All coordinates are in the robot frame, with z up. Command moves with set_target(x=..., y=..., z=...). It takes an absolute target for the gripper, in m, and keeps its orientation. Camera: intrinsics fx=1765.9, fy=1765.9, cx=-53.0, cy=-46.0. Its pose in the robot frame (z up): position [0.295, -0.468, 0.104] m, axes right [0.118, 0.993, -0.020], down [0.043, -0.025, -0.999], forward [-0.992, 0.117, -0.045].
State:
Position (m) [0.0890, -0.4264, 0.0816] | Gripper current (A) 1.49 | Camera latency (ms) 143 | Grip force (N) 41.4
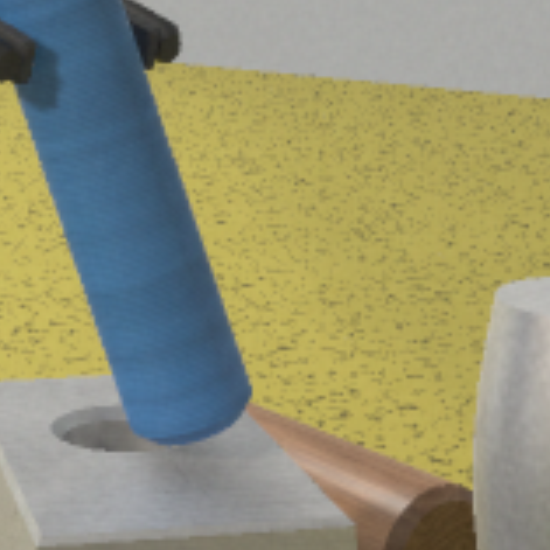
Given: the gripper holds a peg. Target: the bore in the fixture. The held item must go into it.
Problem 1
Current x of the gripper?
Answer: 0.0890
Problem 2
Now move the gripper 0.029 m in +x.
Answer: set_target(x=0.1180, y=-0.4264, z=0.0816)
